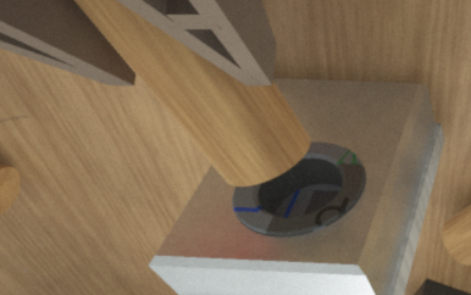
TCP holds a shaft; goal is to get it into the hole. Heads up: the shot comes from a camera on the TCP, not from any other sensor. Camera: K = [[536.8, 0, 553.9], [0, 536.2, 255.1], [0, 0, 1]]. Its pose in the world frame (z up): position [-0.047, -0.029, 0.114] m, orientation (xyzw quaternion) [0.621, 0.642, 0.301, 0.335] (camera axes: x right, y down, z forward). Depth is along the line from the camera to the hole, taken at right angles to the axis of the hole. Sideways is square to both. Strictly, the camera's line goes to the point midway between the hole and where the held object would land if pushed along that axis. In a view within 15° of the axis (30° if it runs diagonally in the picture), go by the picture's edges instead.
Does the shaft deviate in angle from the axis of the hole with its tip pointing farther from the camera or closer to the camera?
closer

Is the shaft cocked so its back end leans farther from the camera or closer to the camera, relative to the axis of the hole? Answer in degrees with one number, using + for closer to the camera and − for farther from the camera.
-12

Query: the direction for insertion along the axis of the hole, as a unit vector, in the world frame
[1.00, 0.00, 0.00]

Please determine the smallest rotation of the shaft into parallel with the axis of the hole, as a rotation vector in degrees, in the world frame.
[0, 6, -12]

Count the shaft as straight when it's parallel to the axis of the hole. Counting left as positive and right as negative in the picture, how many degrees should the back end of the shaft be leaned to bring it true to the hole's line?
-6°

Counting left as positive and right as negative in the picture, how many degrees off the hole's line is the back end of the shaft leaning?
6°

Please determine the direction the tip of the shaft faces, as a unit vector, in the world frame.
[0.97, 0.22, 0.10]

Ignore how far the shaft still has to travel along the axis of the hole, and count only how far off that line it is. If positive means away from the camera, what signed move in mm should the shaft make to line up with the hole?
+2.5 mm

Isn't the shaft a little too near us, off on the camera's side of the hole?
Yes

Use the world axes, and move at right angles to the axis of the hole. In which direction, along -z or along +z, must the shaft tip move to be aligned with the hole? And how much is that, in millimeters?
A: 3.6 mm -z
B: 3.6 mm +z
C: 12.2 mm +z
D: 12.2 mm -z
A

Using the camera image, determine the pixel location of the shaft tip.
(267, 157)

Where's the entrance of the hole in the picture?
(299, 183)

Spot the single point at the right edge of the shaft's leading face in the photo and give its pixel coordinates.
(309, 136)

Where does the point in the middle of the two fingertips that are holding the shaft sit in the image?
(193, 64)

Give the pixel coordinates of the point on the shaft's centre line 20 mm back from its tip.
(194, 57)

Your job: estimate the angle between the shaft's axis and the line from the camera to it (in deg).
65°

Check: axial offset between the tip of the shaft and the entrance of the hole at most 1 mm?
no

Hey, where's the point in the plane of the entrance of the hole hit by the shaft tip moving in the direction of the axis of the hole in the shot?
(290, 196)

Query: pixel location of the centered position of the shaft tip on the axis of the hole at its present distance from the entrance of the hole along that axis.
(277, 144)
